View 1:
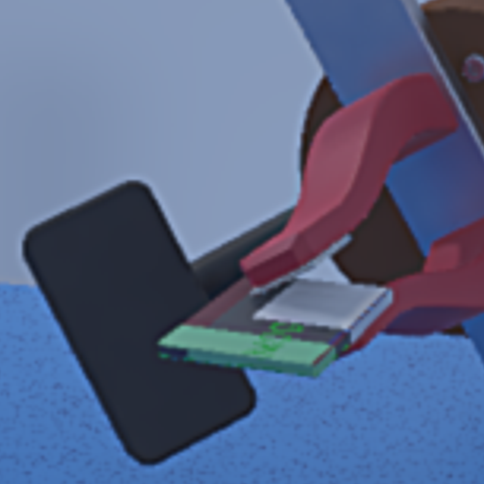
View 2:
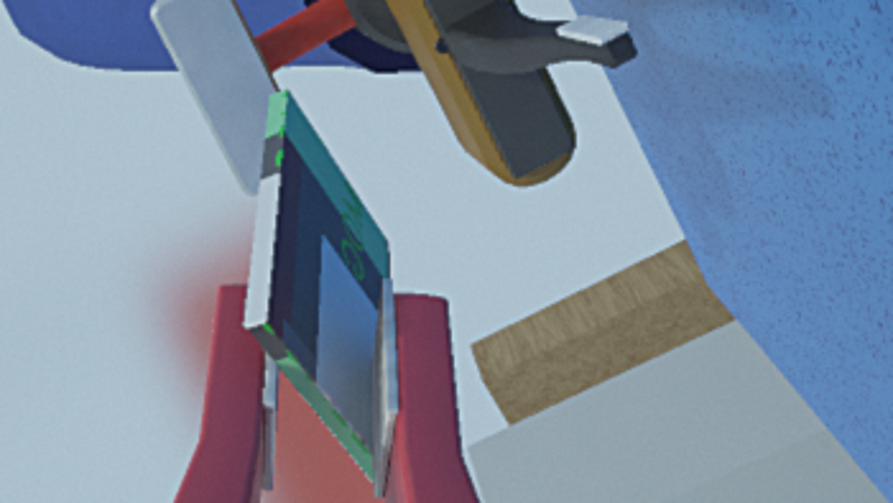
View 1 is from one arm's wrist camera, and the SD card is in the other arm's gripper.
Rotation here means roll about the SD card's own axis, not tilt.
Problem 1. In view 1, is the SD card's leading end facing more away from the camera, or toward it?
Toward

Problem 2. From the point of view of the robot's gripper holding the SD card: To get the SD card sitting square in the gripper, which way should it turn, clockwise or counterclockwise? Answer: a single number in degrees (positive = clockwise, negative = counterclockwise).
+31

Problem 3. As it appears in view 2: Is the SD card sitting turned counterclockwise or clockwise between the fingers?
Counterclockwise

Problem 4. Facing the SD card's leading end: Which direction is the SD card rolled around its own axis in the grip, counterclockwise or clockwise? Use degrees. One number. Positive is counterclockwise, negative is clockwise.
-31

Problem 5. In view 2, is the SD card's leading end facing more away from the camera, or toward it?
Away

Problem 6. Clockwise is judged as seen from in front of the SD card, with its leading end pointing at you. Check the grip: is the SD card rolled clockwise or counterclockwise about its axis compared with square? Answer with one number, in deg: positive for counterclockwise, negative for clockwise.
-31
